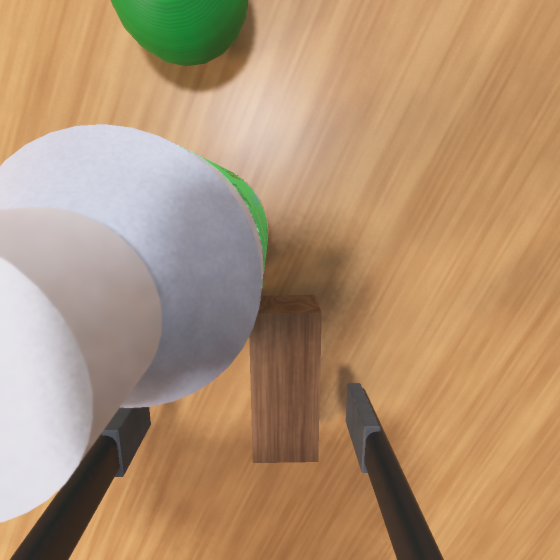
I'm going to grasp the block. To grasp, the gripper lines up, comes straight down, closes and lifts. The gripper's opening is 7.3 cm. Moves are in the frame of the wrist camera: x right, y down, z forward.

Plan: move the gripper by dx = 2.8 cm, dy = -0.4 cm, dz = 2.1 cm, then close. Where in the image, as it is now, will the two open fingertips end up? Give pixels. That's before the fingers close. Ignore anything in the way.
(232, 378) and (401, 376)

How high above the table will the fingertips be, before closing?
1.4 cm

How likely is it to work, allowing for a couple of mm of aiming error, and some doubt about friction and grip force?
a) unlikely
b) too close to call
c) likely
c

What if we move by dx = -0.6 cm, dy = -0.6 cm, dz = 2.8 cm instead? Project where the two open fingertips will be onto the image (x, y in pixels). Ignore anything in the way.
(159, 369) and (321, 367)

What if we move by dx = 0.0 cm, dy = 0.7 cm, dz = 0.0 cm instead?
(150, 423) and (346, 420)
